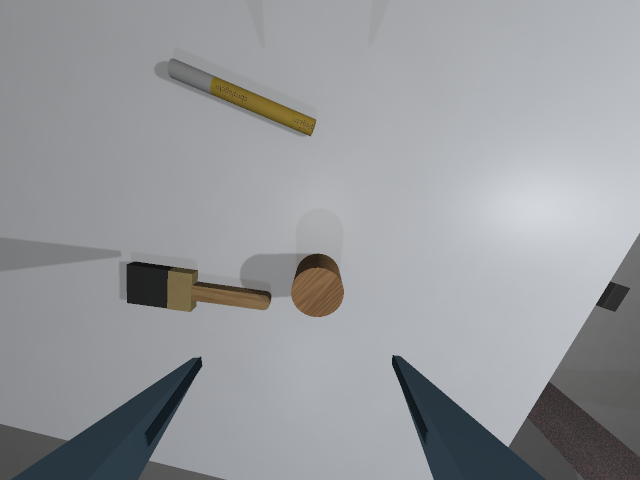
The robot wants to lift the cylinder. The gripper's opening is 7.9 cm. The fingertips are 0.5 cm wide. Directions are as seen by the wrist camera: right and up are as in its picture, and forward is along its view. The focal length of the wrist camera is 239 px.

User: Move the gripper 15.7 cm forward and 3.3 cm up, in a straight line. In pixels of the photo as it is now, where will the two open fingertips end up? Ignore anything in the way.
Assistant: (273, 256) and (347, 255)

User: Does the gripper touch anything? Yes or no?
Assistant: No
